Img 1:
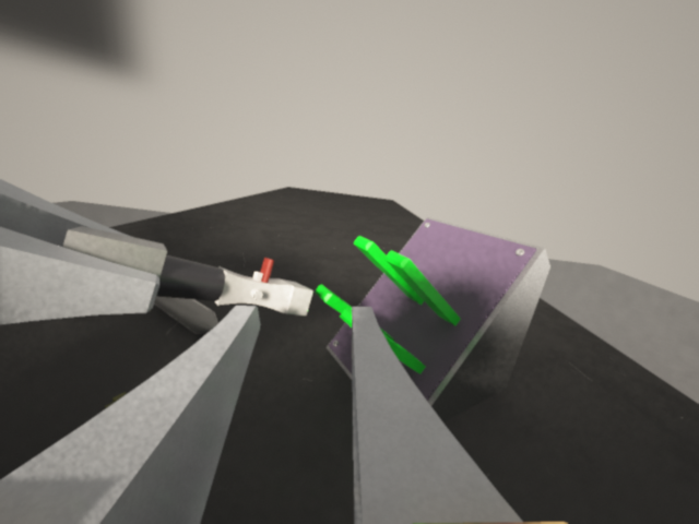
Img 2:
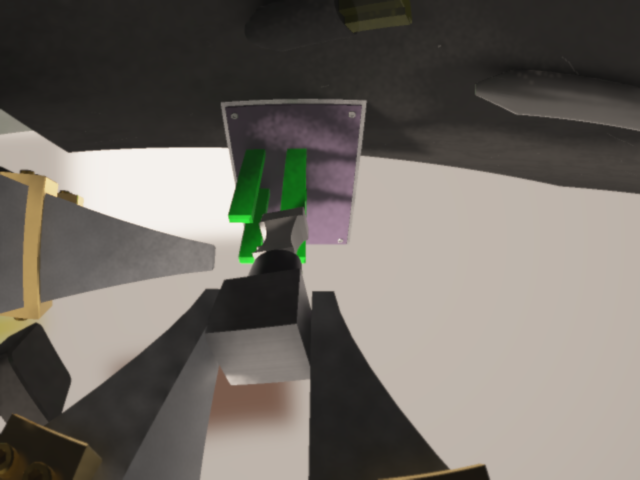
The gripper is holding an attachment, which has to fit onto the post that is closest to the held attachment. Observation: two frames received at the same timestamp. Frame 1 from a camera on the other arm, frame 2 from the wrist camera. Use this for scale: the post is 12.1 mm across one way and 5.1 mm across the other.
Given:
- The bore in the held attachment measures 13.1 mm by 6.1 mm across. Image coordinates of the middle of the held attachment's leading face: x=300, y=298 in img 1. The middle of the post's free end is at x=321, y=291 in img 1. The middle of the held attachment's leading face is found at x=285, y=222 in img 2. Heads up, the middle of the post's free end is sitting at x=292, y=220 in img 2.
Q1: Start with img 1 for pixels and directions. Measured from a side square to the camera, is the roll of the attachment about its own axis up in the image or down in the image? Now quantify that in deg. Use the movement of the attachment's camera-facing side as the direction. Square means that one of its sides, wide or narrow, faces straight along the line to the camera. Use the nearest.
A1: down, 10°
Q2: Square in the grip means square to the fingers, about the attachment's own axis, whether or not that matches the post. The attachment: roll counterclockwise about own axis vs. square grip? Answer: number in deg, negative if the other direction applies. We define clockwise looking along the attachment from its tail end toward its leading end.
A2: 11
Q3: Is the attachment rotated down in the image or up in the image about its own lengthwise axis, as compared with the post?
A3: up
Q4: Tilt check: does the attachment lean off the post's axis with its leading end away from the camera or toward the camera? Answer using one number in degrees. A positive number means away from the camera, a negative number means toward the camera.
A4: -1
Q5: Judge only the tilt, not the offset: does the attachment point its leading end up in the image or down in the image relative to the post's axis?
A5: up
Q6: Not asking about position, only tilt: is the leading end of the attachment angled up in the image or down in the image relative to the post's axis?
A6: up
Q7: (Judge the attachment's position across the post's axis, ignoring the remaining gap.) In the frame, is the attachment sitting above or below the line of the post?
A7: Below
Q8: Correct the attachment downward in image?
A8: No
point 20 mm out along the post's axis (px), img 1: x=292, y=271
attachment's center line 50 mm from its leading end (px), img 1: x=178, y=278
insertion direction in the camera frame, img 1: [0.59, 0.53, 0.60]
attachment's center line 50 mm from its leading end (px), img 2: x=272, y=288
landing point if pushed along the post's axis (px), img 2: x=286, y=208
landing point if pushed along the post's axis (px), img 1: x=313, y=306
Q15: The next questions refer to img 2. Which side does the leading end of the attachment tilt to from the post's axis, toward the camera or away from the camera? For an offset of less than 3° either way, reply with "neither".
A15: away
